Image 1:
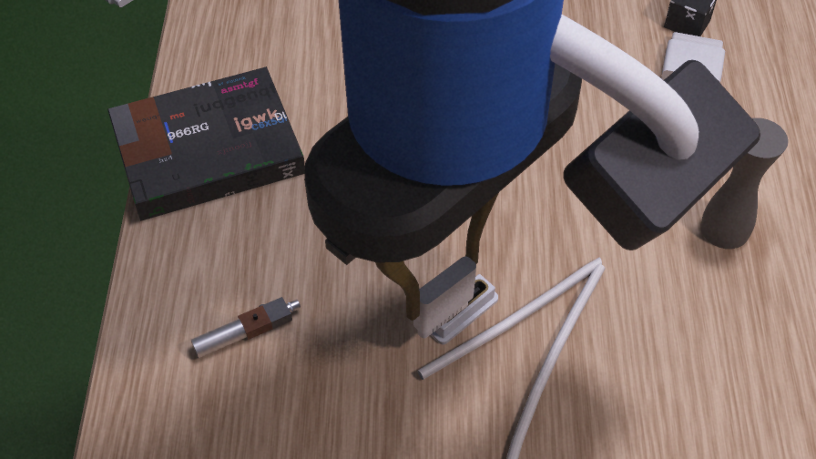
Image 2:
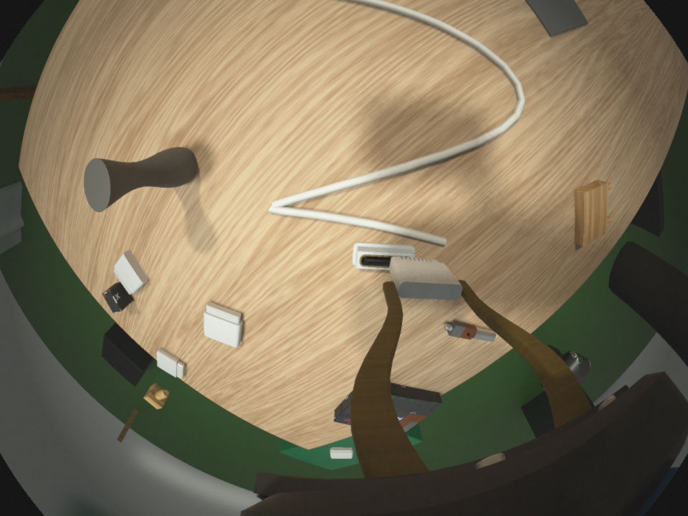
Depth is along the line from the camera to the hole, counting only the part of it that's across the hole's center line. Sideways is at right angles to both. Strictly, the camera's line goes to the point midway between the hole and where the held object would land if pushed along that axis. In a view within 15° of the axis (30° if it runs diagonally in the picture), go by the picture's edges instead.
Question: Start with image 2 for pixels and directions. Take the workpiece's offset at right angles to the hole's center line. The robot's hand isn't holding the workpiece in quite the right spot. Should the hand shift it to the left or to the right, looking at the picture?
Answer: It should shift it to the left.
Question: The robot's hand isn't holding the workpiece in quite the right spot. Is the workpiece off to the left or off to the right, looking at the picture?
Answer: It's off to the right.
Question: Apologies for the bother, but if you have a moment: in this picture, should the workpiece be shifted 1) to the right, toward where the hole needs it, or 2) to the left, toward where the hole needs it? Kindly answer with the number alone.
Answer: 2
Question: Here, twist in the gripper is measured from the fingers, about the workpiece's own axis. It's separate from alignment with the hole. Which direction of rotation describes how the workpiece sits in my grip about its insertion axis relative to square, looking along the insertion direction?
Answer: Clockwise
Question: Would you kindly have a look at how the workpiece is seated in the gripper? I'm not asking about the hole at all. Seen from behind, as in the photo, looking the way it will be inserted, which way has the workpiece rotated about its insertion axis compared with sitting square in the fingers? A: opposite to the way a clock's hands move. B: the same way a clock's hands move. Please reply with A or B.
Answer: B
